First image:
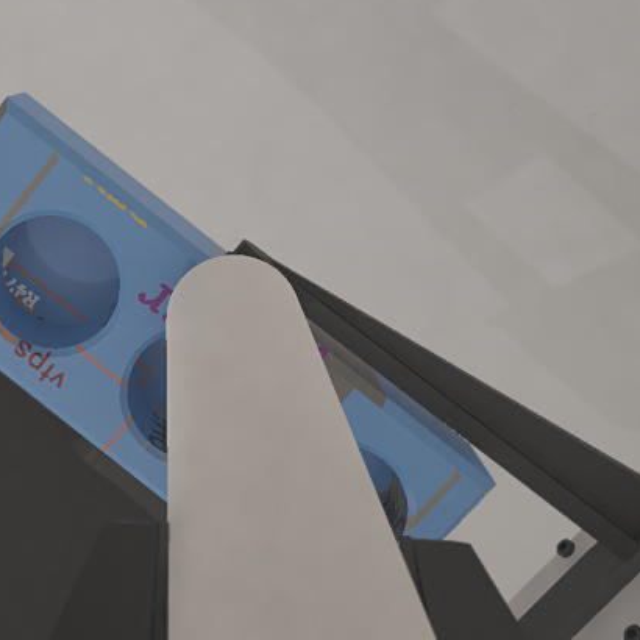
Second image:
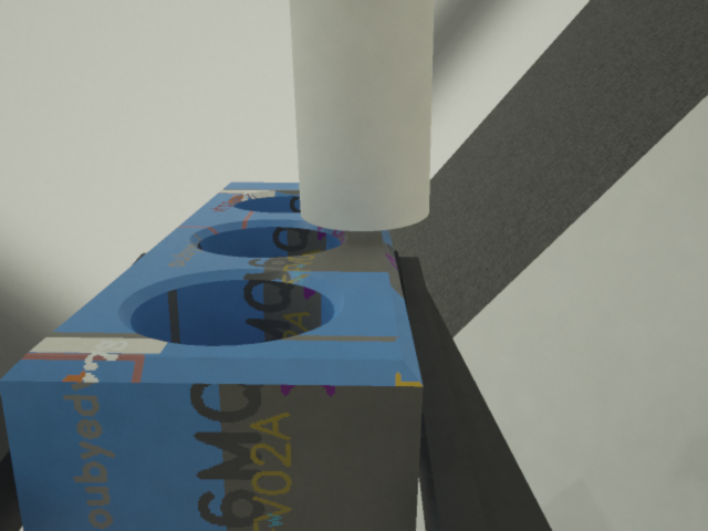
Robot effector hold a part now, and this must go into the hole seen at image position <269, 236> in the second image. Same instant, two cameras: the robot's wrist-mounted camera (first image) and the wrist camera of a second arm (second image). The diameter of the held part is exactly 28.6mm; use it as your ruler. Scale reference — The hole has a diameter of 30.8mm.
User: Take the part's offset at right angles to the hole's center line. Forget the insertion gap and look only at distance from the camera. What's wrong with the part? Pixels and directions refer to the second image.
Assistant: Too far from the camera.
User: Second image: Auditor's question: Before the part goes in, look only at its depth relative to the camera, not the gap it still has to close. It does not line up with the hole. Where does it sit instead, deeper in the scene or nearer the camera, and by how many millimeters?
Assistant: Deeper in the scene, 4.7 mm
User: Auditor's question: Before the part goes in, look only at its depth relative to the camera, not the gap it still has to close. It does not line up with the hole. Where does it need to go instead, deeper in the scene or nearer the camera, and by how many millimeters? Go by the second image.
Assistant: Nearer the camera, 4.7 mm
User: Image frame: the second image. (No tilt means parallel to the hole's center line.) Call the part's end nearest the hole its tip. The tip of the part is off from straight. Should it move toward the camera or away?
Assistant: toward
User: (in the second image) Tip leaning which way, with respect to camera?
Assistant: Away from the camera.
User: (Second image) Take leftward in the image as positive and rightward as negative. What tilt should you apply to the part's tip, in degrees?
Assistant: 2.2°
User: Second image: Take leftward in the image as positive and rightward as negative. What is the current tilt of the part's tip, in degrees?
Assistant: -2.2°
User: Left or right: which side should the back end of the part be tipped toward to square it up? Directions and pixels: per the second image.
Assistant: Right
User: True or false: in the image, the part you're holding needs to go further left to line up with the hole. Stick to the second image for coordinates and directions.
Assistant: True
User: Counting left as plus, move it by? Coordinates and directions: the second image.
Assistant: 20.9 mm
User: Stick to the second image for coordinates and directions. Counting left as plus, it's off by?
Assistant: -20.9 mm
